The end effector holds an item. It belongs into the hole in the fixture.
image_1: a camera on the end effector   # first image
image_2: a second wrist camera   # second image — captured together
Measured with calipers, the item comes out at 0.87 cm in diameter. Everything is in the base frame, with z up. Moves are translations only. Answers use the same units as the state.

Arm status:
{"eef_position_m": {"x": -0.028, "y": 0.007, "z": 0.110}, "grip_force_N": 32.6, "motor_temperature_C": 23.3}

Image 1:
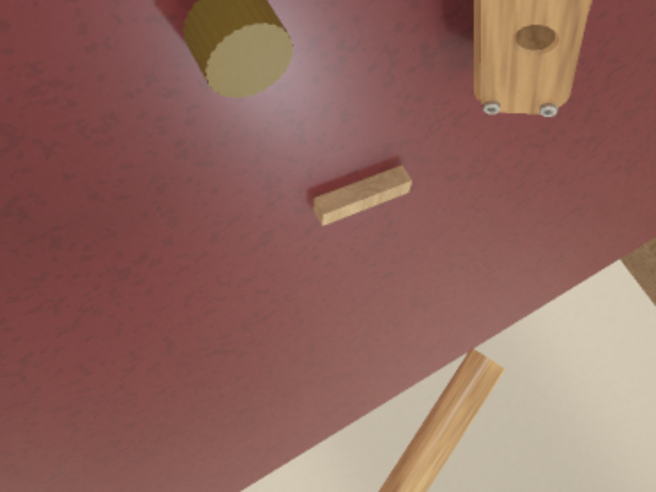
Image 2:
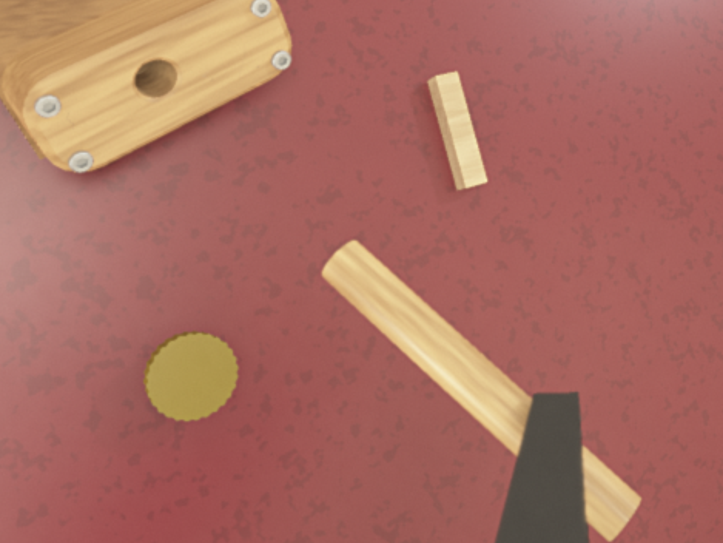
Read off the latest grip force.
32.6 N
